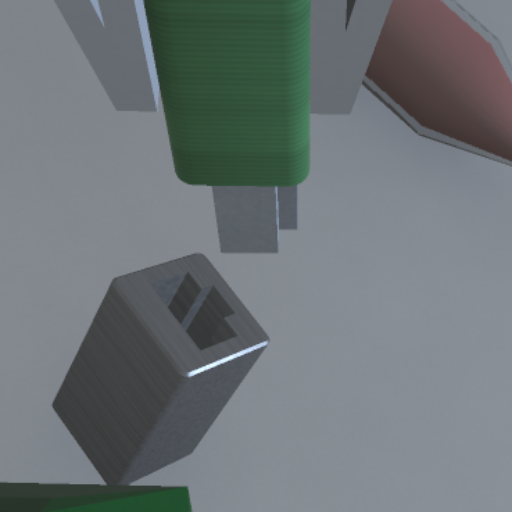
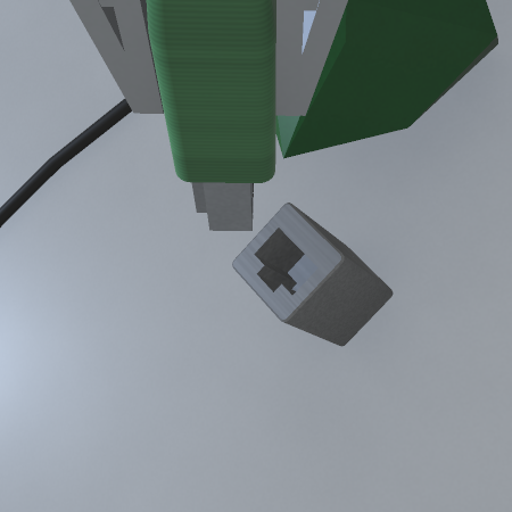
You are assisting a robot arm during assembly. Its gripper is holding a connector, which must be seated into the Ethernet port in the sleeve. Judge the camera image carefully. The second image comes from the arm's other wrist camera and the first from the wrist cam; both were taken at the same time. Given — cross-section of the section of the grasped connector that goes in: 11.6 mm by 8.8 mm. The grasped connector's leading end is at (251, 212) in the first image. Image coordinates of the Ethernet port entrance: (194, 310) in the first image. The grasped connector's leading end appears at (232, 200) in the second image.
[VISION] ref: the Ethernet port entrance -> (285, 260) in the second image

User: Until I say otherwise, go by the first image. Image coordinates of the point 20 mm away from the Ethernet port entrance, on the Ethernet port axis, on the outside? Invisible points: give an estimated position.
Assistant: (253, 209)

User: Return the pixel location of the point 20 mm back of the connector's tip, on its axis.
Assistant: (241, 96)

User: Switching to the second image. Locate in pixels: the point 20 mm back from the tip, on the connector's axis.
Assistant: (225, 116)

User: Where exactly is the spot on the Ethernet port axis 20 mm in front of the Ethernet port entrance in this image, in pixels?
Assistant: (233, 230)

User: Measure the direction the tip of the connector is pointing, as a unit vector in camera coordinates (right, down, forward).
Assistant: [-0.03, 0.44, 0.90]

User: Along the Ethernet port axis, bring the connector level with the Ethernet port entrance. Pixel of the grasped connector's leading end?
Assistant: (291, 239)

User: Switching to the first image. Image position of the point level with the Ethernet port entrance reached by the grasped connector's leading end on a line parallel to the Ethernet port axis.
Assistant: (182, 328)

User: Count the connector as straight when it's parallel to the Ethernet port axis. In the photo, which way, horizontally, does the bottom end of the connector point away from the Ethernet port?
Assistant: Right

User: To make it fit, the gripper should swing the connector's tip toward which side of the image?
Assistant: Left

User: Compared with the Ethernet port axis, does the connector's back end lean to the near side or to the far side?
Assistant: Near side

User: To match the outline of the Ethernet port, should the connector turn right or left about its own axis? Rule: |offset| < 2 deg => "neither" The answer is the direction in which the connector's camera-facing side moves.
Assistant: Right

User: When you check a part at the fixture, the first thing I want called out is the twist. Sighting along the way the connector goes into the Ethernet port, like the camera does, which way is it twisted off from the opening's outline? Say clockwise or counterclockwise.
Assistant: clockwise

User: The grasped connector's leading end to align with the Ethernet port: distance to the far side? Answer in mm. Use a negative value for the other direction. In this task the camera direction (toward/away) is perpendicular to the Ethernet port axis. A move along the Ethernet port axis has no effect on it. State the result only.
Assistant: +4.1

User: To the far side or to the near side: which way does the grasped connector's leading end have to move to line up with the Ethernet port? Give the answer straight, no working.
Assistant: Far side

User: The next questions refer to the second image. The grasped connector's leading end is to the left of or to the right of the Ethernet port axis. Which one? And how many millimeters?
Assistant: 1.3 mm right

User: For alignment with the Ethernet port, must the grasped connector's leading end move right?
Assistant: No

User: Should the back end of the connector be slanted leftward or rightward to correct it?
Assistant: It should be slanted leftward.
